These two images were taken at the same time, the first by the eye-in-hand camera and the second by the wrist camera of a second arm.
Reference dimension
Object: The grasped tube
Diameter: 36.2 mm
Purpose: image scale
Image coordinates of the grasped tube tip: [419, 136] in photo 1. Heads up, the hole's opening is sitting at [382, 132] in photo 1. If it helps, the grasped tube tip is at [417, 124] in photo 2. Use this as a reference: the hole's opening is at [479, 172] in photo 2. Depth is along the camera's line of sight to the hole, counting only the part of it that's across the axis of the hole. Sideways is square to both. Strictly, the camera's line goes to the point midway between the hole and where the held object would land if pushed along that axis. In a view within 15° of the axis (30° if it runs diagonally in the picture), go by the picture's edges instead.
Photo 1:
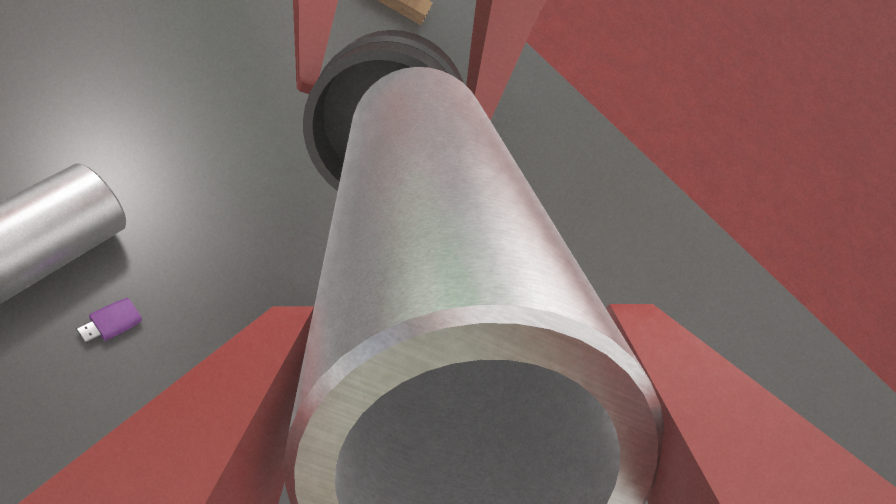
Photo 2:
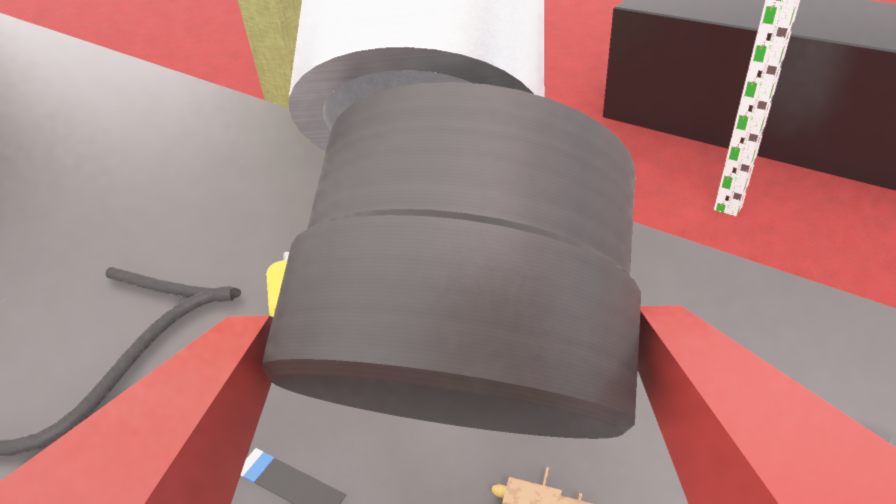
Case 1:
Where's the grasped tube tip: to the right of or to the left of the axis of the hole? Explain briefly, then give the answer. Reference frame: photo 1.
Tip at [419, 136], hole at [382, 132]
Gap along the axis ≈ 4.6 mm
Pushed straight in, it lands at [420, 132]
Its miss has a component of 35.4 px to the right
Scale that way ≈ 3.68 px/mm
Offset = 35.4 / 3.68 = 9.6 mm
Answer: Right

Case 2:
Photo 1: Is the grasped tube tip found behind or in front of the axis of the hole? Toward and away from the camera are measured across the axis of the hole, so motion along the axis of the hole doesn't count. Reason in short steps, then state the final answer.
Photo 1: tip at [419, 136], hole at [382, 132]
Photo 2: tip at [417, 124], hole at [479, 172]
Let g be the gap along the axis, d the offset away from photo 1's camera, and s the offset to the right in photo 1
s ≈ 9.6 mm
In photo 1 it looks -3.2 mm out along the axis: 0.27 g + 0.96 d - 0.1 s = -3.2
In photo 2 it looks 5.6 mm out along the axis: 0.89 g - 0.45 d - 0.03 s = 5.6
Solving: g = 4.8 mm, d = -3.7 mm
Answer: In front

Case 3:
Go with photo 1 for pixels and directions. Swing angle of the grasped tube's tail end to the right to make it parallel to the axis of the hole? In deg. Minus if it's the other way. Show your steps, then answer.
Tip at [419, 136]
50 mm back along its center line: [431, 203]
If it were straight, that would be at [403, 202]
The difference has a component of 26.3 px to the right
At about 5.12 px/mm, that's 26.3 / 5.12 = 5.1 mm
Its tail end leans asin(5.1 / 50) = 6° that way, so its tip points to the left
Answer: -6
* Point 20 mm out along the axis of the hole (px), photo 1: [373, 153]
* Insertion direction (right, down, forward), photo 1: [0.02, -0.42, 0.91]
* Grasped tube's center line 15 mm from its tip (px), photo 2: [422, 36]
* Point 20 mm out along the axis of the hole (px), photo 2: [495, 58]
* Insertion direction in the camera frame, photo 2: [-0.15, 0.93, -0.33]
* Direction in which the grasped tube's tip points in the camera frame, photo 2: [-0.04, 0.95, -0.31]
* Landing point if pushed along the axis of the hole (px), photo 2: [411, 152]
